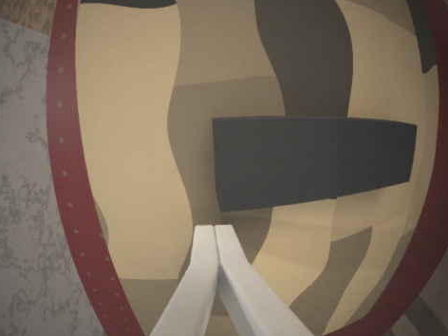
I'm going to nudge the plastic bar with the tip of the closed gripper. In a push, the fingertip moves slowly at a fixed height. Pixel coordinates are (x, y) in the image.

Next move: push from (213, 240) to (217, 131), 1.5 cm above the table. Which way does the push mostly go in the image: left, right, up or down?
up

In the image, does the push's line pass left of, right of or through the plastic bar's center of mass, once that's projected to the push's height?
Left of it

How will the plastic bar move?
It slides, and turns clockwise by about 25° (seen from above).
